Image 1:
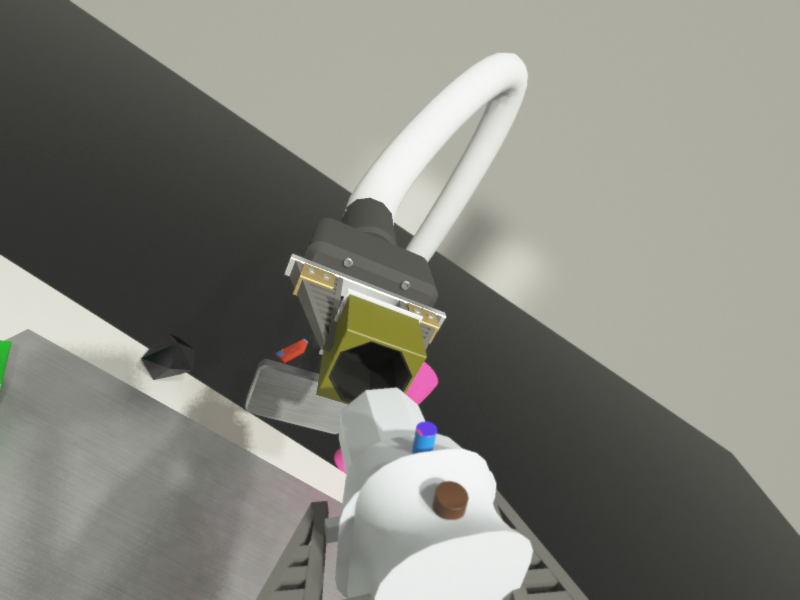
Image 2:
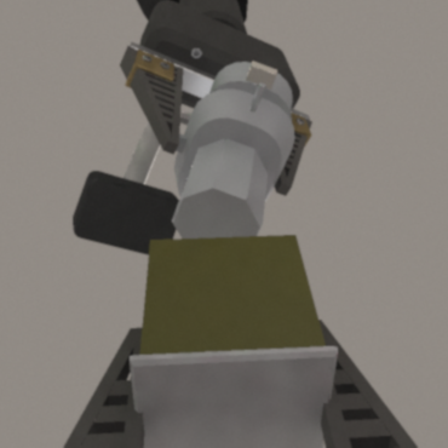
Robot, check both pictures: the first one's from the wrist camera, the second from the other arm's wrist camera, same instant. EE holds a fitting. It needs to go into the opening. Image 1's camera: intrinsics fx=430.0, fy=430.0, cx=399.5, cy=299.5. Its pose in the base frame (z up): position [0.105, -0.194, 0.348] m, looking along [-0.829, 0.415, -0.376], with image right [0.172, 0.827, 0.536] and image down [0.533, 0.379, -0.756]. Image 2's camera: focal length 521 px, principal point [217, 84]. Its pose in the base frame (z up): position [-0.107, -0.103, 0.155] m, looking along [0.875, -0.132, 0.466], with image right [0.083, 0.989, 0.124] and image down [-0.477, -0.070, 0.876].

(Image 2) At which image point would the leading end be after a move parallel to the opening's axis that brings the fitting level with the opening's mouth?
[221, 305]
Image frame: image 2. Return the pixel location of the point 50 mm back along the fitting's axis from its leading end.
[235, 142]
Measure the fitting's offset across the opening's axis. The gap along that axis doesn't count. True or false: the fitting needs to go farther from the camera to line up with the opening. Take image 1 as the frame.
True
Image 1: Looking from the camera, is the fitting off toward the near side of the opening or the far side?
Near side
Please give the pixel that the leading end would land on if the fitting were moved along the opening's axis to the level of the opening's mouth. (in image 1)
[376, 365]
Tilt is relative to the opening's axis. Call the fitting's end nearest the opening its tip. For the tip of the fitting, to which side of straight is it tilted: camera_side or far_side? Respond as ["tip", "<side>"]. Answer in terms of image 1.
["tip", "camera_side"]
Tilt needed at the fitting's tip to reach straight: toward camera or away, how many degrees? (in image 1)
Away, 2°
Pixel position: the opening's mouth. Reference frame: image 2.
[222, 289]
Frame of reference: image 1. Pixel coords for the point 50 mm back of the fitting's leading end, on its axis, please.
[426, 571]
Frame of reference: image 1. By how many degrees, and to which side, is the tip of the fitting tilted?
11° to the left
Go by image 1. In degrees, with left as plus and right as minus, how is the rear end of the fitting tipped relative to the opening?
-11°
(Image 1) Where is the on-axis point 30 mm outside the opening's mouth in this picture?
[371, 432]
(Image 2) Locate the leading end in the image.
[216, 225]
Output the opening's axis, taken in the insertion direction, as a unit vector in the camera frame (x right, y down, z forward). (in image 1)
[-0.07, -0.45, 0.89]
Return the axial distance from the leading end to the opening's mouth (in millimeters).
29.0 mm
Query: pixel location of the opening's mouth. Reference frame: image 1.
[370, 376]
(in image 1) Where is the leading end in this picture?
[377, 418]
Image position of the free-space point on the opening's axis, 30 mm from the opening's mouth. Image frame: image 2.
[216, 208]
